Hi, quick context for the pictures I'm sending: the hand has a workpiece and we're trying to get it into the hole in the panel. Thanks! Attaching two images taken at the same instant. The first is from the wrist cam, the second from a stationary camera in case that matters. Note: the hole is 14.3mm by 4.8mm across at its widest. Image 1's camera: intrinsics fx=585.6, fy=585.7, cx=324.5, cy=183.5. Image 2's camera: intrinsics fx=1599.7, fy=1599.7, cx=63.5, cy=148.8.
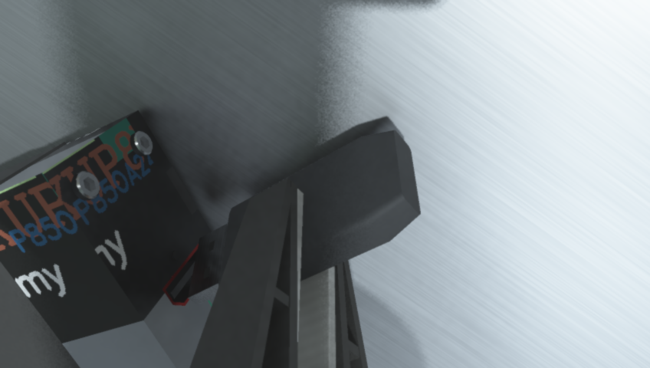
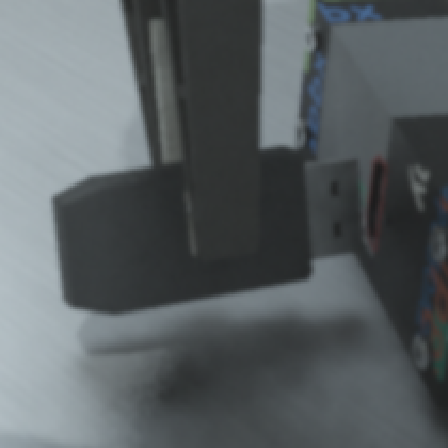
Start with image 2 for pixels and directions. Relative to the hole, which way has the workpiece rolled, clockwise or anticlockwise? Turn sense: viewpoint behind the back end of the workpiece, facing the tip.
Anticlockwise

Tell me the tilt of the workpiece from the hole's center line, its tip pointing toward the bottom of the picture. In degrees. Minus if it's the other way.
-5

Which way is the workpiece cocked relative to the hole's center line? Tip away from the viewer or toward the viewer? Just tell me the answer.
Away
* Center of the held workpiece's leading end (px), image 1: [201, 273]
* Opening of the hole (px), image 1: [189, 277]
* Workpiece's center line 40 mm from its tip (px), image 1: [377, 184]
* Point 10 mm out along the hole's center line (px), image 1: [230, 264]
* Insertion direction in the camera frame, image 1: [-0.87, 0.30, 0.39]
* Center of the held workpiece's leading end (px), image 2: [355, 202]
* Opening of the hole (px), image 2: [375, 200]
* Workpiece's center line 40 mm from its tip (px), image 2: [99, 246]
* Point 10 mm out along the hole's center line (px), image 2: [310, 205]
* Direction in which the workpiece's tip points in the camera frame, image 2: [0.96, -0.15, 0.25]
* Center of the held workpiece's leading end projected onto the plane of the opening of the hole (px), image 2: [375, 200]
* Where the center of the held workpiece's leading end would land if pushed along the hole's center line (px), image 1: [188, 276]

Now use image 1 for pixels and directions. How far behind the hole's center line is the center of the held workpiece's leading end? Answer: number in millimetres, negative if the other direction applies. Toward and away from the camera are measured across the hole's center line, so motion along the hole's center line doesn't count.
0.0
